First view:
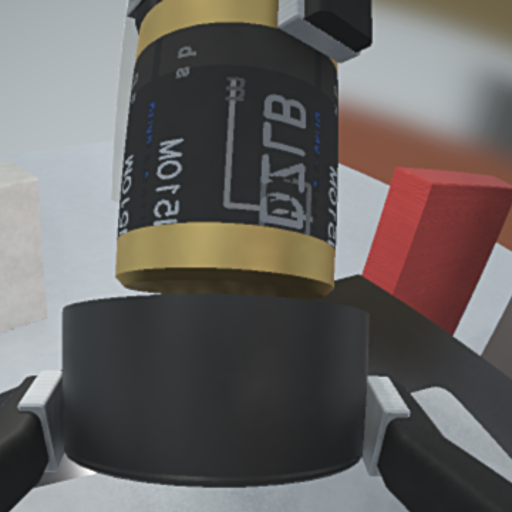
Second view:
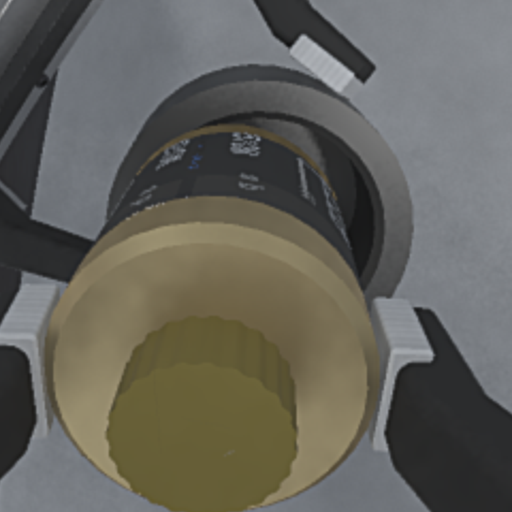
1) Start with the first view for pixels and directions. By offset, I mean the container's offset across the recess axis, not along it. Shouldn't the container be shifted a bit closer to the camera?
No
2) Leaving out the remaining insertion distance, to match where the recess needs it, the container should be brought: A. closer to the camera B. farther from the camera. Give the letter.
B
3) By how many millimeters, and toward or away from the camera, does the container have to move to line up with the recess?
7 mm away from the camera.
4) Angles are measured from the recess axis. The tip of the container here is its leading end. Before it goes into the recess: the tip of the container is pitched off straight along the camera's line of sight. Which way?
Away from the lens
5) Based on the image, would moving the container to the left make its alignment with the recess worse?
No
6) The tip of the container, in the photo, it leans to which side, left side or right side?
left
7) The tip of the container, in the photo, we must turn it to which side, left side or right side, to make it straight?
right
